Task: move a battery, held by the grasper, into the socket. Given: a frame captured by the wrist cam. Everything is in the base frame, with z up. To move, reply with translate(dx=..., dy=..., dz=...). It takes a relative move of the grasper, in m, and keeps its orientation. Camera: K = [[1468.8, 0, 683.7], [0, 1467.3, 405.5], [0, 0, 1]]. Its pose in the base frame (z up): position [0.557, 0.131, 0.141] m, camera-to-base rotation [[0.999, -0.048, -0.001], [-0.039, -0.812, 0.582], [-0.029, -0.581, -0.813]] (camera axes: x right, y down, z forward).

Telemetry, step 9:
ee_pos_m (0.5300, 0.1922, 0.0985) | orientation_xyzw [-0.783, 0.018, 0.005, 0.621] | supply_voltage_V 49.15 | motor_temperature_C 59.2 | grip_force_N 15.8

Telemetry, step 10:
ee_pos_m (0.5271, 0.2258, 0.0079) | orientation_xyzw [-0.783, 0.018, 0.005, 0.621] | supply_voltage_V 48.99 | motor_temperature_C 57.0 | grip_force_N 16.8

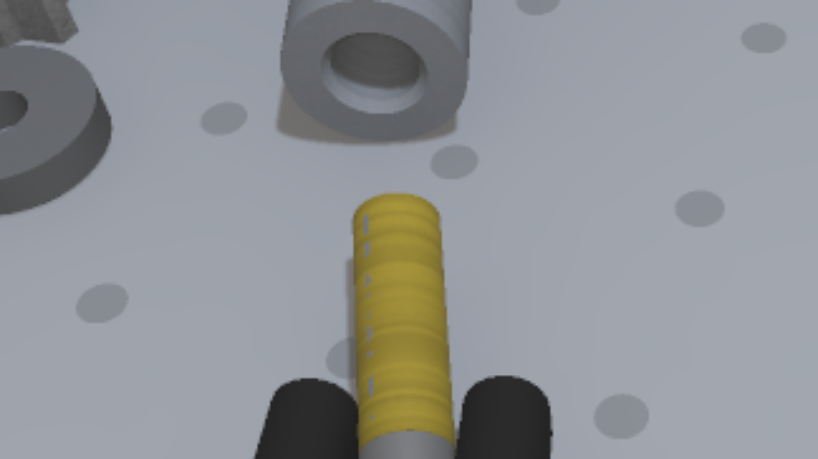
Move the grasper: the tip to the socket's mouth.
translate(dx=-0.0041, dy=0.0232, dz=0.0026)

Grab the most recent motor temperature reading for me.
57.0 C

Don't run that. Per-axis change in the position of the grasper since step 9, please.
(-0.0029, 0.0336, -0.0906)

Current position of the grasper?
(0.5271, 0.2258, 0.0079)
